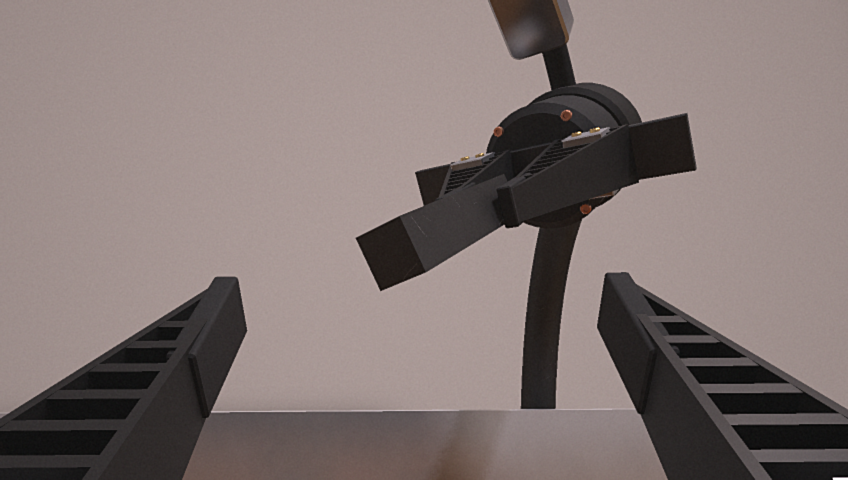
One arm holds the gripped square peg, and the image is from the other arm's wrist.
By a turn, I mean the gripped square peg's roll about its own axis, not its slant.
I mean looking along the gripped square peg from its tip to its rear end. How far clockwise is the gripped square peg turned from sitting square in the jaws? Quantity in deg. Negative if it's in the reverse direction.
-14

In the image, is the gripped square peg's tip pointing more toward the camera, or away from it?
Toward
